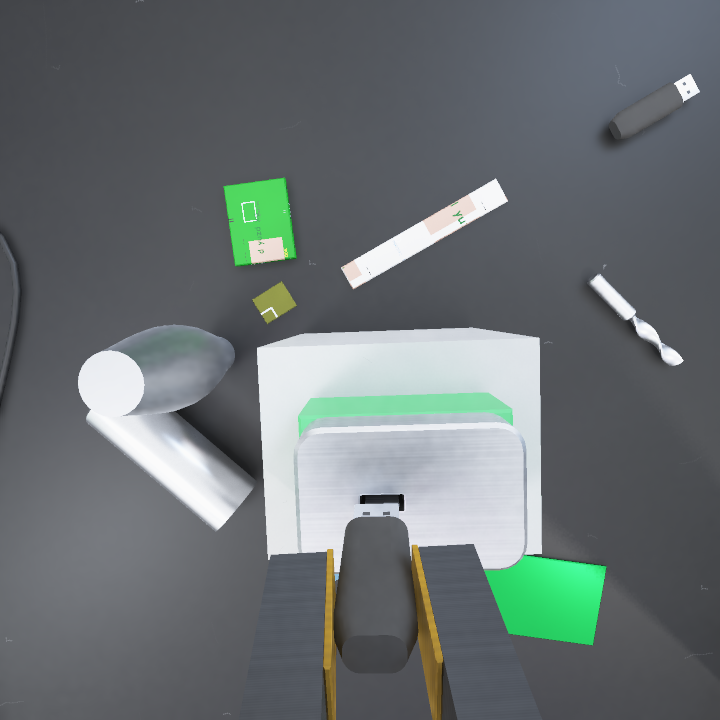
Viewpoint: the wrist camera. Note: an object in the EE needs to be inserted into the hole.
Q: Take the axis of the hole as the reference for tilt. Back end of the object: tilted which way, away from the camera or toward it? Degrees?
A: Away from the camera, 4°

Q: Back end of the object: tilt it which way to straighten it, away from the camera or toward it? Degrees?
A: Toward the camera, 4°

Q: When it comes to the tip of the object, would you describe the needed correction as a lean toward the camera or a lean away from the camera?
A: Away

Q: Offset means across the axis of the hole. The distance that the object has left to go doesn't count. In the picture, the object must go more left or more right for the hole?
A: More right

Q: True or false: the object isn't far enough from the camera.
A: False

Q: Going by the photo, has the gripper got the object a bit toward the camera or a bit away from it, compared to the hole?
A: A bit away from the camera, 0.9 mm.
